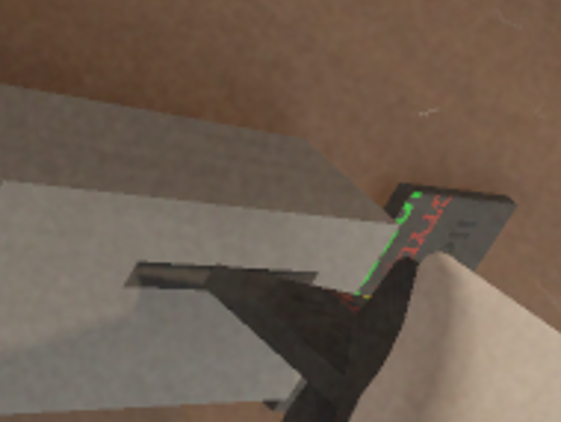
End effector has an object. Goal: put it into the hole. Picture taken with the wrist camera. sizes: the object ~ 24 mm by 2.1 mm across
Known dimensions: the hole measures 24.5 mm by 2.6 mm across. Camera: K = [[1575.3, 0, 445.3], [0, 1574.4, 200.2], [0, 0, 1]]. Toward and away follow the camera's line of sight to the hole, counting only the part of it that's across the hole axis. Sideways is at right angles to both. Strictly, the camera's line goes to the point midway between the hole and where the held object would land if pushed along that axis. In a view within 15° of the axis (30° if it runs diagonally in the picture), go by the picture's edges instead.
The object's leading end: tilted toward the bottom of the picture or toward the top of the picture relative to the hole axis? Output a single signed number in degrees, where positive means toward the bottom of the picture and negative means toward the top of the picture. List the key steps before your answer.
Leading end at [293, 291]
10 mm back along its center line: [373, 361]
If it were straight, that would be at [370, 366]
The difference has a component of 6.2 px toward the top of the picture
At about 12.43 px/mm, that's 6.2 / 12.43 = 0.5 mm
Its tail end leans asin(0.5 / 10) = 3° that way, so its leading end points toward the bottom of the picture
Answer: 3
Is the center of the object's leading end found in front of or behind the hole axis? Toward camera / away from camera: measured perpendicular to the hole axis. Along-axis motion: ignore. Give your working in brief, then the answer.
Leading end at [293, 291], hole at [228, 279]
Gap along the axis ≈ 6.6 mm
Pushed straight in, it lands at [245, 244]
Its miss has a component of 12.6 px toward the viewer
Scale that way ≈ 6.08 px/mm
Offset = 12.6 / 6.08 = 2.1 mm
Answer: In front
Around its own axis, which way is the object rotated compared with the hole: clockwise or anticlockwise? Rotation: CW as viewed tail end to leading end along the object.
Clockwise
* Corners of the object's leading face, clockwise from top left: [215, 262], [372, 297], [360, 316], [200, 284]
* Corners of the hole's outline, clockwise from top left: [137, 261], [319, 272], [305, 294], [122, 287]
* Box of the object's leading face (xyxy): [200, 262, 372, 316]
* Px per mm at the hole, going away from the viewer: 6.0
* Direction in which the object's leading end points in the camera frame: [-0.70, -0.54, 0.48]
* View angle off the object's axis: 59 degrees
